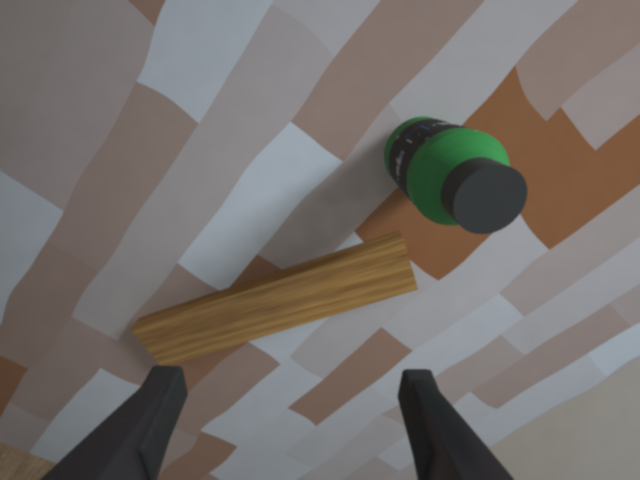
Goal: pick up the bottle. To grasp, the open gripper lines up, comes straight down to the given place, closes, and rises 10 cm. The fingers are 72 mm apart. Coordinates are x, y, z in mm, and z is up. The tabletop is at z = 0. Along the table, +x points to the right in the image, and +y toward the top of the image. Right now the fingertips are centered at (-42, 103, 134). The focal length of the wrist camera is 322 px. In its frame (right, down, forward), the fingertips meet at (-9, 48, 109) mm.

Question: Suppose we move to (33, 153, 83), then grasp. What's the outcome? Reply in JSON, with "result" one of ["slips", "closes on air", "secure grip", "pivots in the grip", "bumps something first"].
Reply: {"result": "secure grip"}

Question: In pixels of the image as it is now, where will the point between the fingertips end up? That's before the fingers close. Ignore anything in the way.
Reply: (476, 192)

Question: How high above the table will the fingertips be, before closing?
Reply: 83 mm
